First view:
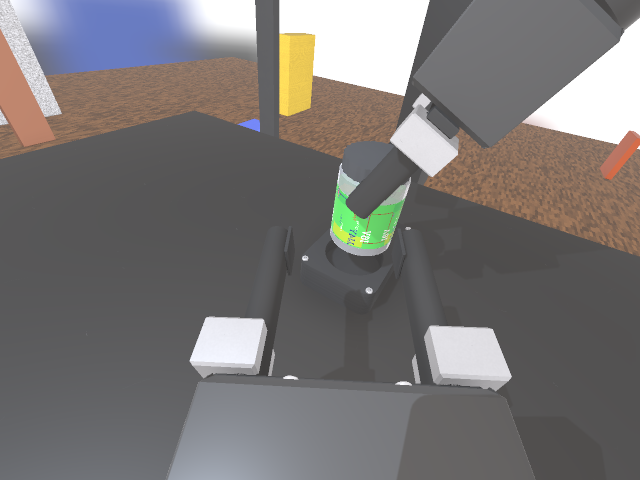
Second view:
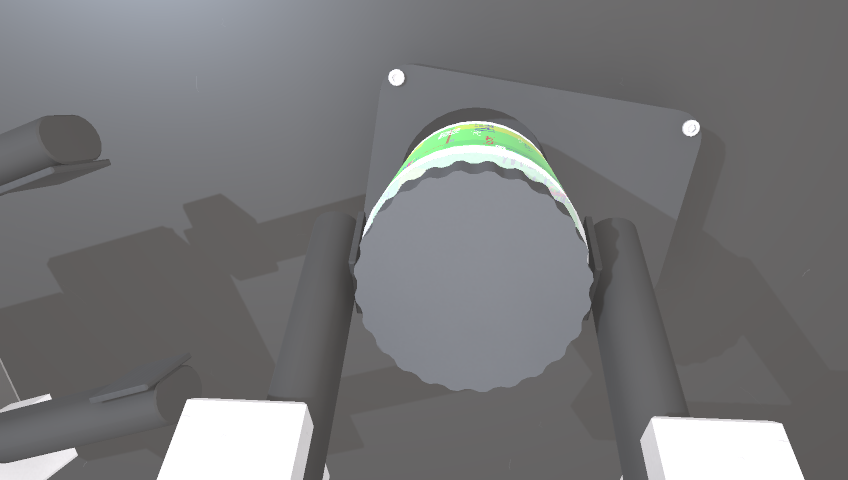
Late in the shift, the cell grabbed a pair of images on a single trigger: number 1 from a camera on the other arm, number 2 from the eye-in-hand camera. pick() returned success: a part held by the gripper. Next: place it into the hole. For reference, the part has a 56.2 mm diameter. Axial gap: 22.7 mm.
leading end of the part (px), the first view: (359, 236)
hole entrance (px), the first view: (354, 253)
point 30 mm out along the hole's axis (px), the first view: (360, 229)
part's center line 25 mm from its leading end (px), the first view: (364, 214)
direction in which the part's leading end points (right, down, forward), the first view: [-0.09, 0.74, 0.66]
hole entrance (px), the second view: (474, 183)
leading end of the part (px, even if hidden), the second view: (475, 200)
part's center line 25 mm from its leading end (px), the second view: (474, 220)
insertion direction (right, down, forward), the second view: [0.06, -0.30, 0.95]
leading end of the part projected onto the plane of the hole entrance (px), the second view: (473, 186)
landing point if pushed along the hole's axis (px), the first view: (355, 254)
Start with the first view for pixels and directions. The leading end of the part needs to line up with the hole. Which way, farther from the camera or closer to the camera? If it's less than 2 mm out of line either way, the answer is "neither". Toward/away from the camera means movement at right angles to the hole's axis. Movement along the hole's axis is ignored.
neither
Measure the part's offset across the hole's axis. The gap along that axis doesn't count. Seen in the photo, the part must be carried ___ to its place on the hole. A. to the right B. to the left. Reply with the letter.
B
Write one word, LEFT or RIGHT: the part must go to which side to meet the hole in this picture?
LEFT
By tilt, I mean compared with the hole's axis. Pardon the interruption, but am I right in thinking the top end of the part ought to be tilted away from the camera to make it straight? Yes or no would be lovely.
Yes
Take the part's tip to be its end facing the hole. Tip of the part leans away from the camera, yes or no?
Yes
